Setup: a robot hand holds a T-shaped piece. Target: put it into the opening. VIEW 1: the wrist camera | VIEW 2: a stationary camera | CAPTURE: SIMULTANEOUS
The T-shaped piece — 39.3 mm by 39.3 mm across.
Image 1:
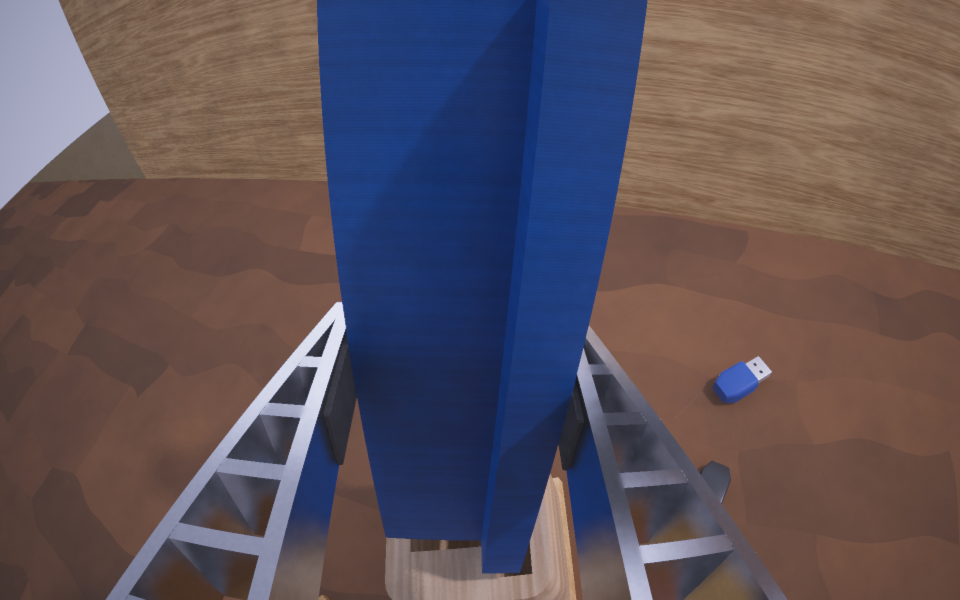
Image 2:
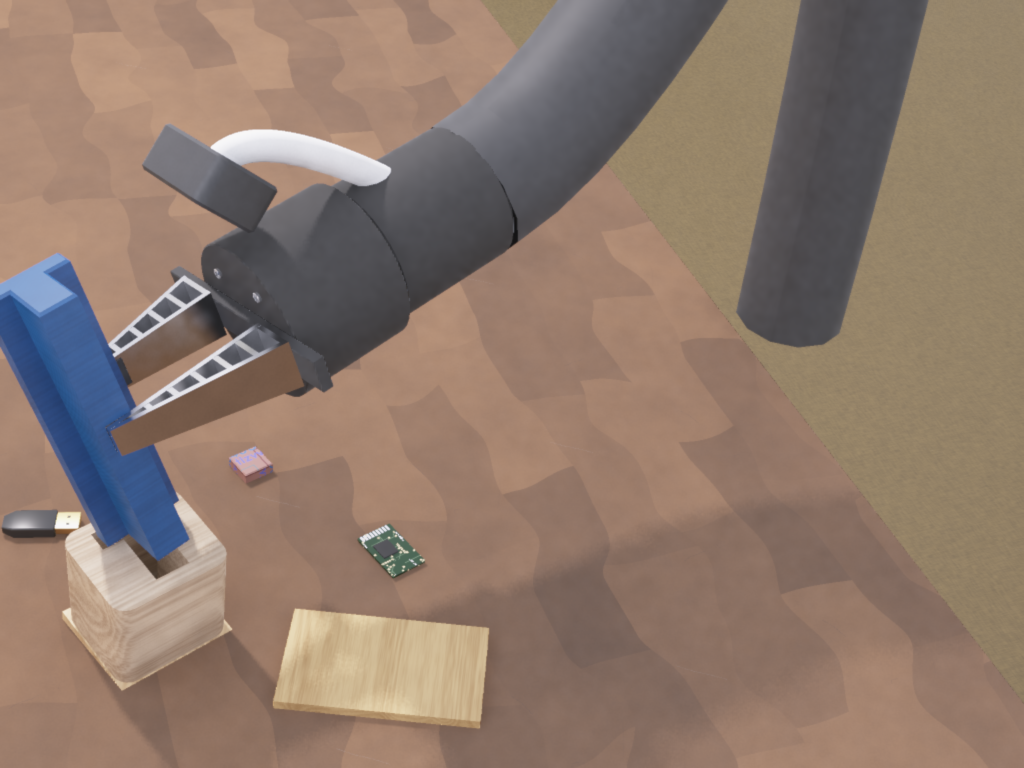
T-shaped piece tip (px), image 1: [451, 517]
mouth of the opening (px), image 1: [467, 522]
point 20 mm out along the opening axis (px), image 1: [448, 503]
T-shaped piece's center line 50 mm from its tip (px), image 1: [453, 415]
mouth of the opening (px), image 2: [150, 543]
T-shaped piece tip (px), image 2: [154, 533]
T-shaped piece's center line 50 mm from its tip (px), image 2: [116, 453]
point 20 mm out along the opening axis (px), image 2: [149, 516]
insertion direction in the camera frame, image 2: [-0.17, 0.71, 0.69]
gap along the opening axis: 9.3 mm
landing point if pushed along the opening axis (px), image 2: [154, 545]
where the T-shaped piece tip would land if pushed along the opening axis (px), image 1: [460, 525]

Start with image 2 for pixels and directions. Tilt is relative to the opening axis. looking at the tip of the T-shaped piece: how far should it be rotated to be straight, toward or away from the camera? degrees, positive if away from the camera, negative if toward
+10°

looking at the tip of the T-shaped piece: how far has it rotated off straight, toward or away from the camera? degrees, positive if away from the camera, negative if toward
-10°

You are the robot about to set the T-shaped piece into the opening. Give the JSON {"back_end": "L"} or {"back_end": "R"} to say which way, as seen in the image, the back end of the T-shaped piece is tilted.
{"back_end": "L"}

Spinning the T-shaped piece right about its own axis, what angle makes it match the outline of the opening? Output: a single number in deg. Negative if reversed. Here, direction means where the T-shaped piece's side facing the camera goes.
0

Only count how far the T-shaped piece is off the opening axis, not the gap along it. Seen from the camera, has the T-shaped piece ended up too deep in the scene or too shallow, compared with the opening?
Too shallow

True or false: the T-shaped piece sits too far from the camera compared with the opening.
False

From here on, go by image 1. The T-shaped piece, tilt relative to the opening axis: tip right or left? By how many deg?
left, 18°

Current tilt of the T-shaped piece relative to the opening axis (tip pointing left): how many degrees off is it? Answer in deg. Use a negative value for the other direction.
+18

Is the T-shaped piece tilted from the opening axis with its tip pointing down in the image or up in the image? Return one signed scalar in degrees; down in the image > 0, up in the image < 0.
+12

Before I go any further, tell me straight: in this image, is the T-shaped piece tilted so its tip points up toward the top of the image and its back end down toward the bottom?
No
